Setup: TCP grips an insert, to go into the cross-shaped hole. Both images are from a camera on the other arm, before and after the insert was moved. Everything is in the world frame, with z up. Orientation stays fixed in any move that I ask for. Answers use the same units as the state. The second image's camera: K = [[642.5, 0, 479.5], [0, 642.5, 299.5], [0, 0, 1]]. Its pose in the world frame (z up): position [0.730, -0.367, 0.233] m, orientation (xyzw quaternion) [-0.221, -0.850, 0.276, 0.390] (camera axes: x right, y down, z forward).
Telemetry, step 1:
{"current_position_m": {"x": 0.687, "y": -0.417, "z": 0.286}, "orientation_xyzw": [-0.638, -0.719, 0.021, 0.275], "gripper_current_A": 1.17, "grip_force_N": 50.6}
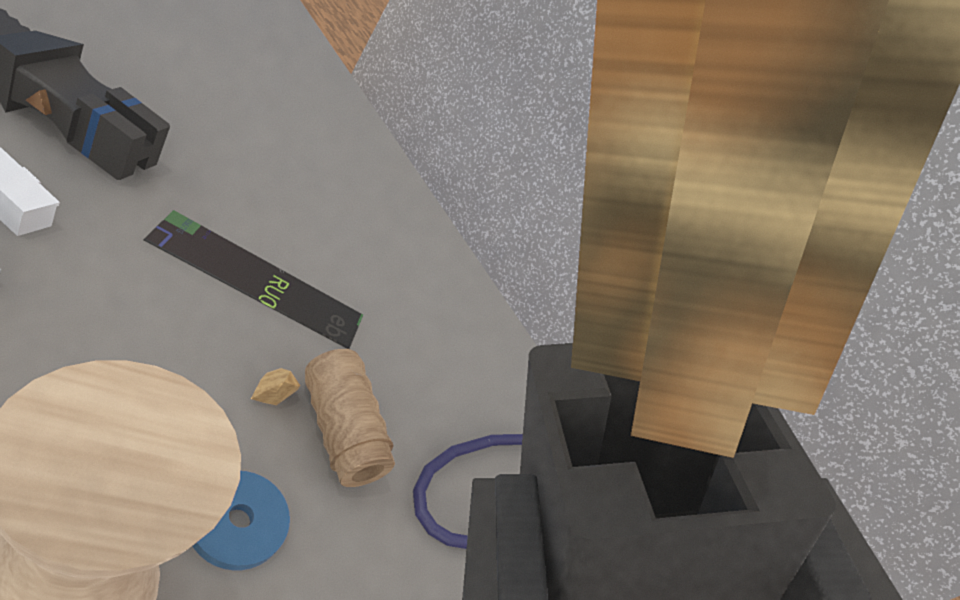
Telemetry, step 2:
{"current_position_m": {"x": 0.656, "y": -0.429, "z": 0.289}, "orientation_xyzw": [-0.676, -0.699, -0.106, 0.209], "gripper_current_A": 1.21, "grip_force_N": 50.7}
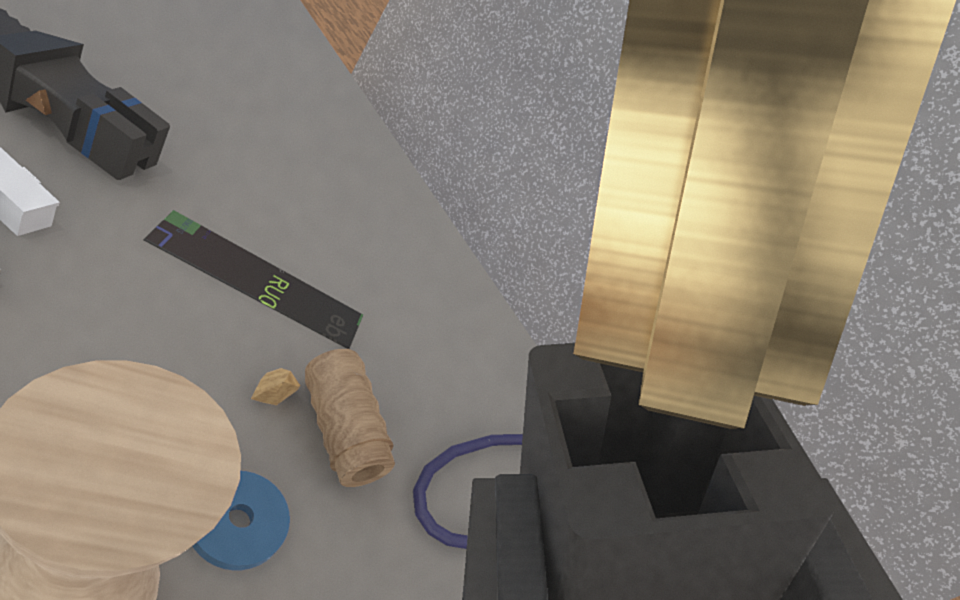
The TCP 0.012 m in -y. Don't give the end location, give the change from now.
{"x": 0.000, "y": -0.012, "z": 0.000}
